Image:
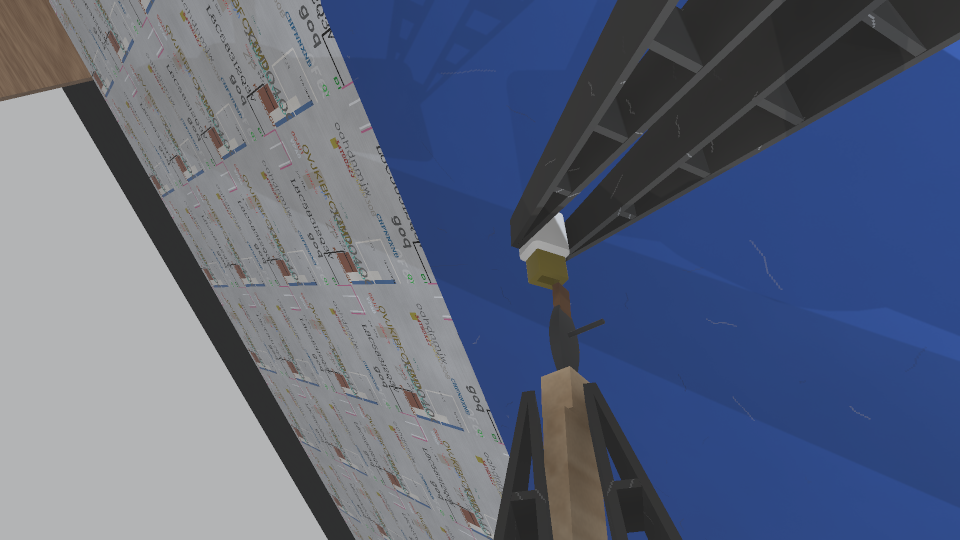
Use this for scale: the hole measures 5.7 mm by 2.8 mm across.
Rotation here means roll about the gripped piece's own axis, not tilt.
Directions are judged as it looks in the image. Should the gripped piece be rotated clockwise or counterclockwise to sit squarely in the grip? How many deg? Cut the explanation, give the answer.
clockwise, 29°

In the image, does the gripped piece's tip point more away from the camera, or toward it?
away
